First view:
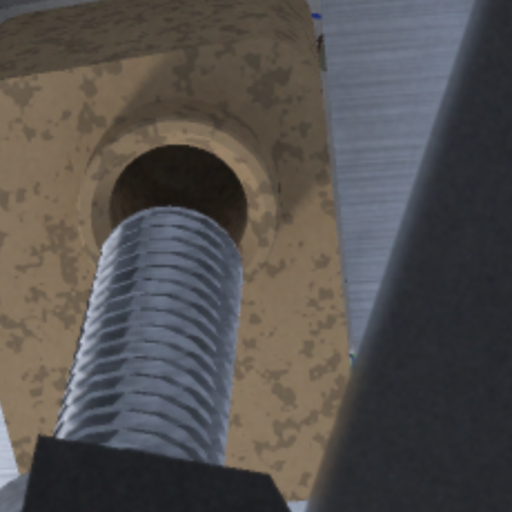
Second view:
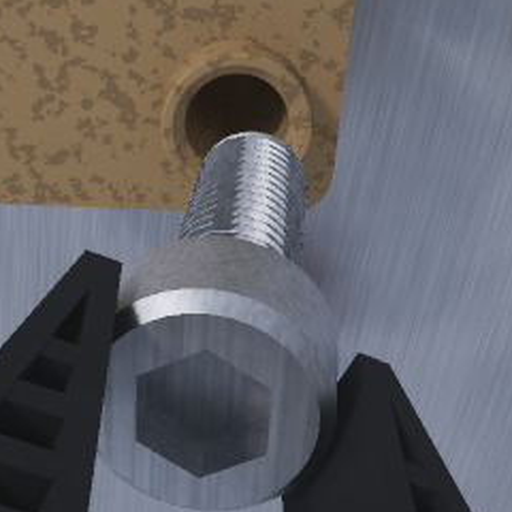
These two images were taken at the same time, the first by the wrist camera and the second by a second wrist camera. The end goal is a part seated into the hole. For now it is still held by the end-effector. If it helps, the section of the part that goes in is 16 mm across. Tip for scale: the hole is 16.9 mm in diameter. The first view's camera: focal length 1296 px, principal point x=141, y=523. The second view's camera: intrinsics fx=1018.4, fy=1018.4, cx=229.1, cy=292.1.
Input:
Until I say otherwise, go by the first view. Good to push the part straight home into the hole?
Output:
No. Swing the part's tail end 8° toward the viewer, pivoting on its tip. Shift the part 2 mm away from the viewer. Then push it straight in.
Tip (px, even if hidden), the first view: x=171, y=268
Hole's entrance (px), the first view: x=177, y=219
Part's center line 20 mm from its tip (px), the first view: x=151, y=379
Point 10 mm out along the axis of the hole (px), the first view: x=172, y=251
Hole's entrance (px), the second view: x=237, y=128
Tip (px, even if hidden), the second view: x=252, y=181
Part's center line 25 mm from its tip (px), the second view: x=237, y=254
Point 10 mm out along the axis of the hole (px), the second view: x=240, y=153
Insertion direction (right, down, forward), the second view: [-0.03, -0.52, 0.86]
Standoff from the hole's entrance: 18 mm
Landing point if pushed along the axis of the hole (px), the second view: x=246, y=132
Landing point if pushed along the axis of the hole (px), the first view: x=180, y=206
